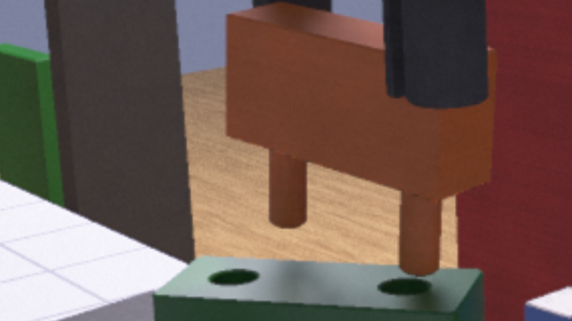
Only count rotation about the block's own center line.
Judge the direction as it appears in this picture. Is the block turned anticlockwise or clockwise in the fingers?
Anticlockwise

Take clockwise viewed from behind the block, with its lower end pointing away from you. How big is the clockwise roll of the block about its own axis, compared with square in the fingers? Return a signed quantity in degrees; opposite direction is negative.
-25

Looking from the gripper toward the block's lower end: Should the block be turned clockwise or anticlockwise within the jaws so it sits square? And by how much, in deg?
Clockwise, 25°
